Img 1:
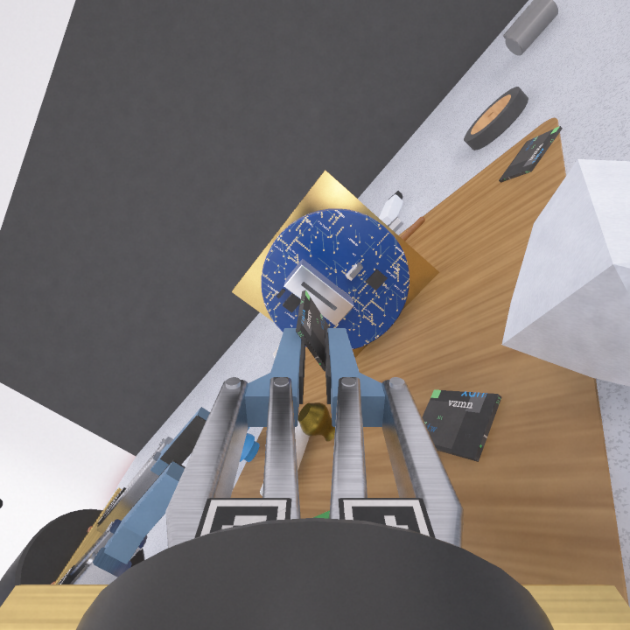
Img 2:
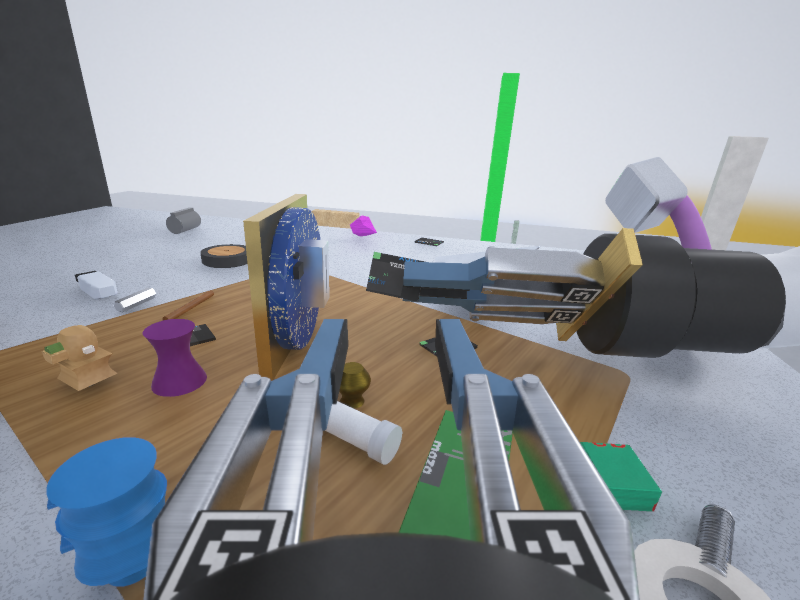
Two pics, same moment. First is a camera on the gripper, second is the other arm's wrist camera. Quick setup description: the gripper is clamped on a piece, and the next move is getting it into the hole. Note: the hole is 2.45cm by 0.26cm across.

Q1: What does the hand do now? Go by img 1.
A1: Tilt the piece's rear end 3° right and 11° toward the camera, pivoting on its leading end. Twist it 22° counterclockwise, as seen from its rear end. Move the piece 1.8 mm right and 2.9 mm away from the camera. Then push it straight in.

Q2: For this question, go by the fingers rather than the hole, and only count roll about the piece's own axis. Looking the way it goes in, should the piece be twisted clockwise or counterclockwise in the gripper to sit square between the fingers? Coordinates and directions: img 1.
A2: It should be twisted clockwise in the gripper.

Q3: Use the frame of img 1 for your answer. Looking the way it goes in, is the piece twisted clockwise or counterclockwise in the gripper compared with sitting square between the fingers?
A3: It's twisted counterclockwise in the gripper.
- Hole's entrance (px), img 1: [319, 296]
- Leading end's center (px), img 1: [316, 309]
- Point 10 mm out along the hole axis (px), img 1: [319, 302]
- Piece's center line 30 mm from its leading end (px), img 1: [312, 348]
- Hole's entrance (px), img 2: [326, 274]
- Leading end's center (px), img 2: [370, 271]
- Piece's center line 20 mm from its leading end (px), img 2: [402, 277]
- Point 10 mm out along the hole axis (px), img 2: [342, 275]
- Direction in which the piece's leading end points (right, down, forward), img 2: [-0.96, -0.21, 0.17]
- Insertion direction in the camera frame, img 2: [-1.00, -0.06, 0.04]
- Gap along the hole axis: 26.4 mm
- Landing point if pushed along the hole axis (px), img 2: [326, 268]
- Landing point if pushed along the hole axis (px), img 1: [316, 291]
